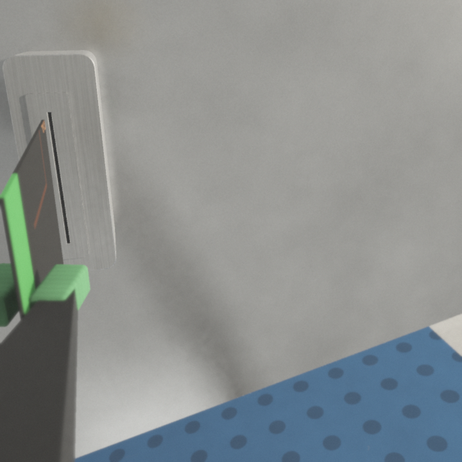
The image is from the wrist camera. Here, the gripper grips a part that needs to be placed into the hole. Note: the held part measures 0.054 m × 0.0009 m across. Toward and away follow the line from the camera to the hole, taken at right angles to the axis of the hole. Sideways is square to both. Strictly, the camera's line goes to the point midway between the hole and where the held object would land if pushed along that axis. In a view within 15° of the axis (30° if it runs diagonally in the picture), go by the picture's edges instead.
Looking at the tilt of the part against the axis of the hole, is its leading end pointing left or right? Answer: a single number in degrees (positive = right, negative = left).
-1
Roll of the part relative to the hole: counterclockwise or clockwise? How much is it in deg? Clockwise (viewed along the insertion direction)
1° clockwise
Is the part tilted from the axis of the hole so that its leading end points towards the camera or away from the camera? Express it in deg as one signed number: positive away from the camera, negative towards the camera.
1
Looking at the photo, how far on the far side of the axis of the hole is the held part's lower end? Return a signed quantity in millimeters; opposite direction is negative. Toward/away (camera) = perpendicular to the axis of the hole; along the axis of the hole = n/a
-1.9
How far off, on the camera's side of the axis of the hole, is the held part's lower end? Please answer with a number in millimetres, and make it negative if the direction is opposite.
1.9
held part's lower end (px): [53, 197]
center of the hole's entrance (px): [59, 181]
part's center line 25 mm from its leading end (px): [48, 222]
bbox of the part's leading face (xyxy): [42, 123, 63, 264]
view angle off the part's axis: 18°
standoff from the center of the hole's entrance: 27.7 mm
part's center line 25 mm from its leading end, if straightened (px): [45, 222]
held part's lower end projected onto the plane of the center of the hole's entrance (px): [59, 176]
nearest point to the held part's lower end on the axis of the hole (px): [53, 202]
